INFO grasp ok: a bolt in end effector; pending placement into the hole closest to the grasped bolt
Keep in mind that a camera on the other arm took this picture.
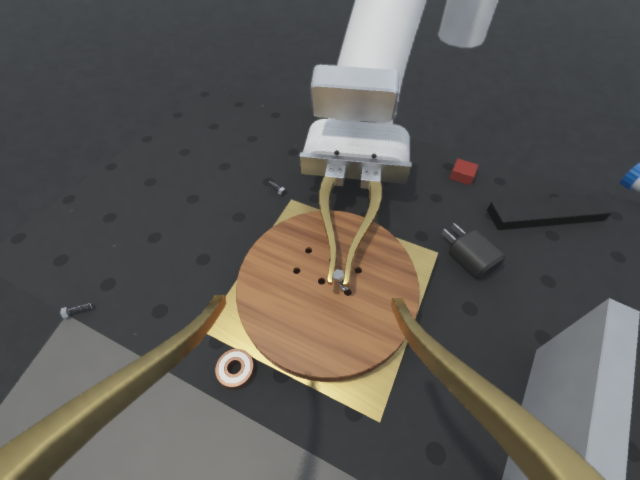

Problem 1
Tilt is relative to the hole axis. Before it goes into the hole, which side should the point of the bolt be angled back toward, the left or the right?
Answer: It should be angled back toward the left.

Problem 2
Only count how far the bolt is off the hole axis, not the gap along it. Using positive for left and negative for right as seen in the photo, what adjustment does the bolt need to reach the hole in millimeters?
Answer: -2.3 mm

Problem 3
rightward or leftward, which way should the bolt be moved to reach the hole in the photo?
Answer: rightward

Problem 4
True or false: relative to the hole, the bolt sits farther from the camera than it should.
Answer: True
